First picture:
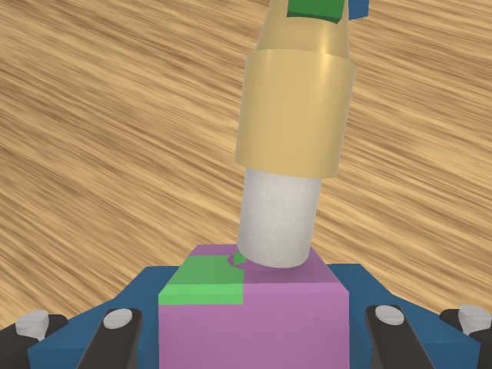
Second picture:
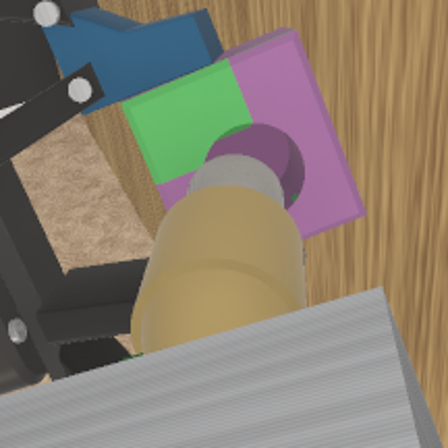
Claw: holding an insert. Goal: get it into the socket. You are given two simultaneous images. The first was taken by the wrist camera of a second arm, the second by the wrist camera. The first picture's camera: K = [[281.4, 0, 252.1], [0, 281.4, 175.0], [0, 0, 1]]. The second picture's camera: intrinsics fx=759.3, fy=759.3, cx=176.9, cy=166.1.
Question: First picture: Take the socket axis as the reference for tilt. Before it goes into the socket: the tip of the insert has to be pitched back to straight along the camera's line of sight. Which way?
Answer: Toward the lens
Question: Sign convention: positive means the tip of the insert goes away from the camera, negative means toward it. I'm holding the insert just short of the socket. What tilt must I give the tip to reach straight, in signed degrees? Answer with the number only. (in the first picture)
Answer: -10
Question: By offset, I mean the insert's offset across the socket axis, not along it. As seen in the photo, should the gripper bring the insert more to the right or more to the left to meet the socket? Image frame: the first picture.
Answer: It should bring it more to the left.
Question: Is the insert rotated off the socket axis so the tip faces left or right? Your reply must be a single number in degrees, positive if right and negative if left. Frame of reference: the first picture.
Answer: -8
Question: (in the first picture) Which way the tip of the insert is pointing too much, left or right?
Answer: It points too much to the left.
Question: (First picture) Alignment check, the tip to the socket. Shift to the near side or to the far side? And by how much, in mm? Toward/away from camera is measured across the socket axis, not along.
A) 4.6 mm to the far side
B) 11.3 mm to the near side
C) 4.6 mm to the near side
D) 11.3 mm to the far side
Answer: A
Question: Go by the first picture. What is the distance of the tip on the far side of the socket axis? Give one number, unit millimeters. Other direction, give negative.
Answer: -4.6
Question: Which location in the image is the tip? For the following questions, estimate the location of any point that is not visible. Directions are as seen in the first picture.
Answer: (272, 250)
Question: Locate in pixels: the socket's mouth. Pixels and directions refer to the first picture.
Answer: (263, 258)
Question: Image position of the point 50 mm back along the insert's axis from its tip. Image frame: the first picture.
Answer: (305, 29)
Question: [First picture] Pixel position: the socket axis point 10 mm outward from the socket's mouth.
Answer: (263, 220)
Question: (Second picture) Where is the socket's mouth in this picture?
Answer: (253, 173)
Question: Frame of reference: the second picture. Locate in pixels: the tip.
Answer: (235, 197)
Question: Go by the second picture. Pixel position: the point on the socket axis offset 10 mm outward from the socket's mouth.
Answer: (259, 185)
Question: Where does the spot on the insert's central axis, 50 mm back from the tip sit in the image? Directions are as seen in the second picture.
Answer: (214, 370)
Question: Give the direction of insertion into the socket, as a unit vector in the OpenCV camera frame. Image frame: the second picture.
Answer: [0.01, -0.20, 0.98]
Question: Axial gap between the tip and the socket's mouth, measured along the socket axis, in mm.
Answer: 3.5 mm
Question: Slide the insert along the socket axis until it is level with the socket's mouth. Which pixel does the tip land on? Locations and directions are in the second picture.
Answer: (234, 192)
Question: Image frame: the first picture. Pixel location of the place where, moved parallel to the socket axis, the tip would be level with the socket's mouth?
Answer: (272, 264)
